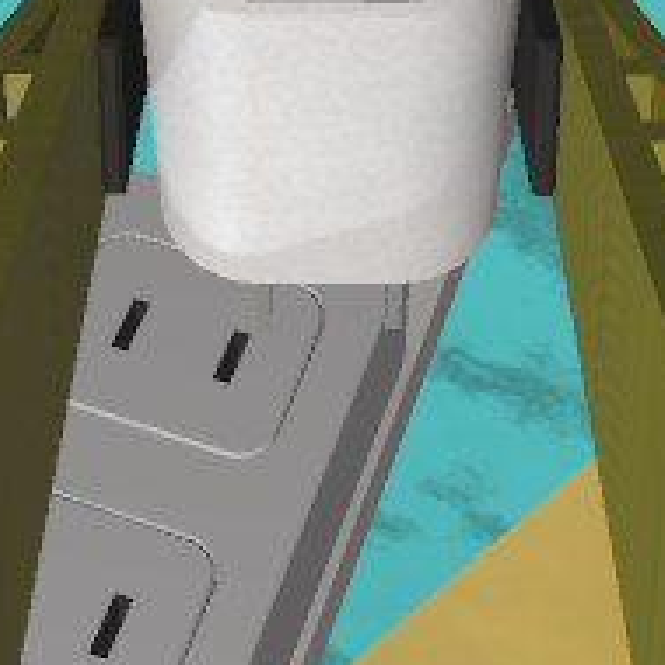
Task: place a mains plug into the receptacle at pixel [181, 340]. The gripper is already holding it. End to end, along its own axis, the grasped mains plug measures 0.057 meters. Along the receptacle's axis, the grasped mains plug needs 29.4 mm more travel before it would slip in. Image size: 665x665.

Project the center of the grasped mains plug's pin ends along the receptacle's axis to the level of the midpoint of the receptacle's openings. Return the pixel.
(328, 447)
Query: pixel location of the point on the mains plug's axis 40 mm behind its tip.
(330, 50)
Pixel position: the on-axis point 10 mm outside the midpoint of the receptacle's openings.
(176, 293)
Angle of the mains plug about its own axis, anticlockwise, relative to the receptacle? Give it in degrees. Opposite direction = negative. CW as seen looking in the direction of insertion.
+19.5
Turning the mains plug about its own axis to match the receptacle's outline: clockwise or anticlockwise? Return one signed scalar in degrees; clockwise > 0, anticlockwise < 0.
+19.5
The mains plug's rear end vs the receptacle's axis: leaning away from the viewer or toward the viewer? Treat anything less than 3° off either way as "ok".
ok
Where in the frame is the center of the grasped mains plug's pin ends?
(329, 304)
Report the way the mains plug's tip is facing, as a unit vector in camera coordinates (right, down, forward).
[-0.02, 0.68, 0.73]
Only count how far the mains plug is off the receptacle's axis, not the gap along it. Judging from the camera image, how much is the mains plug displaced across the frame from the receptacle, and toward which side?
16 mm toward the right
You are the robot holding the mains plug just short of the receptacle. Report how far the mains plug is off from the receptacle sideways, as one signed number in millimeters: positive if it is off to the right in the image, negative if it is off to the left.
+16 mm
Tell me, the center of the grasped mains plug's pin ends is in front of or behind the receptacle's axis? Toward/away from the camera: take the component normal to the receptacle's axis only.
In front
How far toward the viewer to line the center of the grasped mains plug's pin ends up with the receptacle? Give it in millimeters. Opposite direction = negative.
-15
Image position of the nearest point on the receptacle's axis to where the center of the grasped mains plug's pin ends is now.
(166, 192)
